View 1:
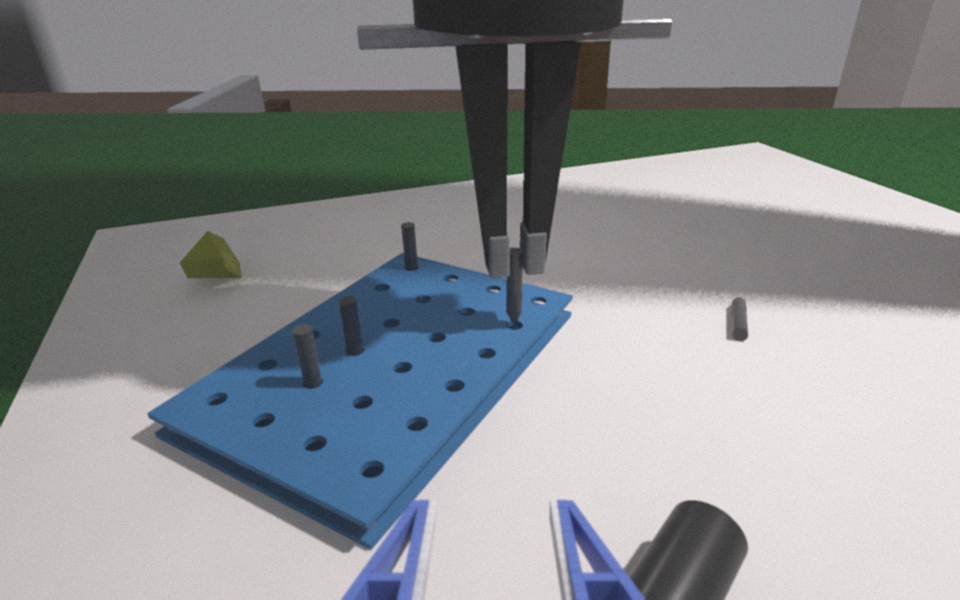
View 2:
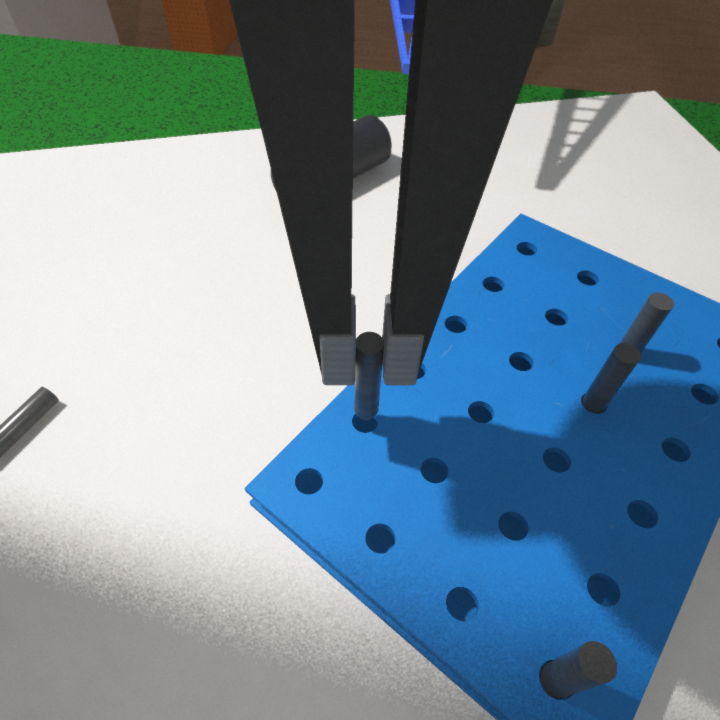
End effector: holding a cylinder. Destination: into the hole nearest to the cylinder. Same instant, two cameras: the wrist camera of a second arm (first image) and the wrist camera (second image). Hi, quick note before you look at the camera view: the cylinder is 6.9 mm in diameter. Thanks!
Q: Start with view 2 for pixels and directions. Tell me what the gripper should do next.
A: It's lined up and straight, so slide it straight in.

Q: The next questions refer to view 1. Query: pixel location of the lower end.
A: (514, 320)

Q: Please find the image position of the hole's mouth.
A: (514, 325)

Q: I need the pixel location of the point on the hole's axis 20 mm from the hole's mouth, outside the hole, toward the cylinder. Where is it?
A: (514, 285)

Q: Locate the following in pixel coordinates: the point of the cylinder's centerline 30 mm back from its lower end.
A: (514, 258)

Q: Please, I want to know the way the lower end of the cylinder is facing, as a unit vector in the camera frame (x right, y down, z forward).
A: [0.01, 0.86, 0.51]

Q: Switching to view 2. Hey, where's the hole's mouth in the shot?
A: (365, 421)

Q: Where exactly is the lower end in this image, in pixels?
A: (365, 416)

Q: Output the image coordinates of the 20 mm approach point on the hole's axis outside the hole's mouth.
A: (367, 382)

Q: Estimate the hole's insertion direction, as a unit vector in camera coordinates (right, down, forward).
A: [0.00, 0.60, 0.80]

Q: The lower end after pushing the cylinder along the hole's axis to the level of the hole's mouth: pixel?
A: (365, 421)

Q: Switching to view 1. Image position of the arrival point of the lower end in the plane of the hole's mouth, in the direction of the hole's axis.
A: (514, 325)
